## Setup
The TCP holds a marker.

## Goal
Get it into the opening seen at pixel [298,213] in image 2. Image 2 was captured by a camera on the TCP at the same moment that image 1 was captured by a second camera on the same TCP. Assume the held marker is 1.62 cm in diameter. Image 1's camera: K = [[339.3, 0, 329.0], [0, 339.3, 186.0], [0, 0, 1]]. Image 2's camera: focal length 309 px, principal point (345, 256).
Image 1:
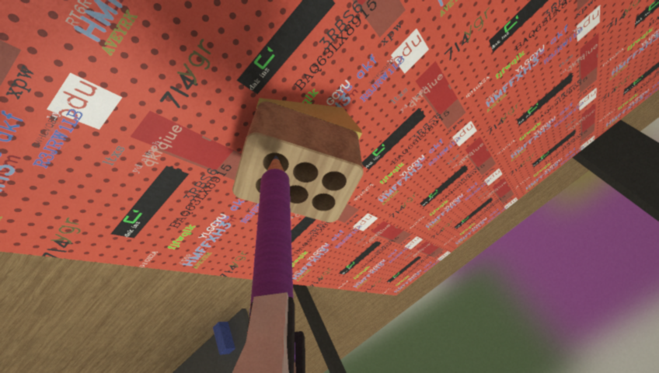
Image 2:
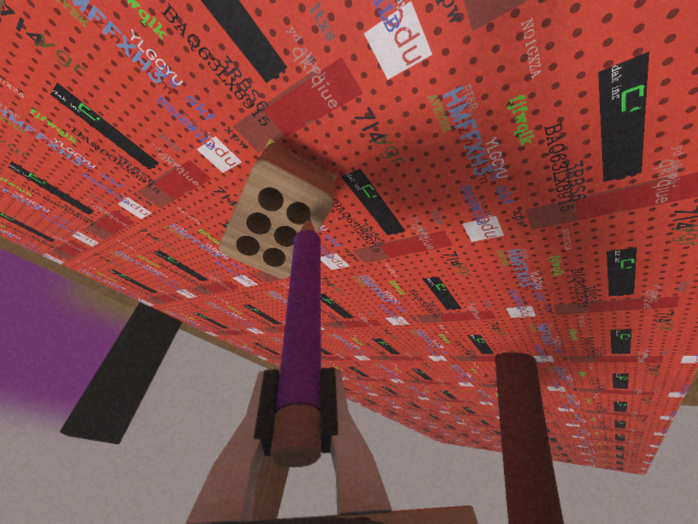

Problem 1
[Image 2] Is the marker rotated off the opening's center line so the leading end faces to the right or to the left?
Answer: Left
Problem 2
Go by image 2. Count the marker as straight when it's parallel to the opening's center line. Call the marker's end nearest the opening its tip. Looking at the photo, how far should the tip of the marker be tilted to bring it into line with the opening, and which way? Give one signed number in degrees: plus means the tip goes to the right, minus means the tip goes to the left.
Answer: 2°
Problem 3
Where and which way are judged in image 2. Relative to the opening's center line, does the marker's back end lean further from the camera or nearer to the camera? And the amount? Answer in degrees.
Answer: Further, 6 degrees
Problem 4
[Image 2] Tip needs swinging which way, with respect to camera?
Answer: Away from the camera.
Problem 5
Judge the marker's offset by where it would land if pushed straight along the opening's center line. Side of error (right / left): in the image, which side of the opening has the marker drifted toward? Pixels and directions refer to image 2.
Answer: Right
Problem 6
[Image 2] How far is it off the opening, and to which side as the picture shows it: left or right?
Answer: 7 mm to the right
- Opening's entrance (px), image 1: (275, 163)
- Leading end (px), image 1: (275, 156)
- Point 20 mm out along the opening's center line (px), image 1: (272, 182)
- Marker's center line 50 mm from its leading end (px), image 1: (274, 207)
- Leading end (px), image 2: (308, 218)
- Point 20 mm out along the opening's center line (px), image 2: (296, 226)
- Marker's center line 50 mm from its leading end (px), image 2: (306, 265)
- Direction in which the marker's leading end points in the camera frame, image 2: [-0.06, -0.63, 0.78]
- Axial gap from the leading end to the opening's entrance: 3 mm
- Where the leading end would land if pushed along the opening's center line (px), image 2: (308, 216)
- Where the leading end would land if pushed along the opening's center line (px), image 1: (276, 154)
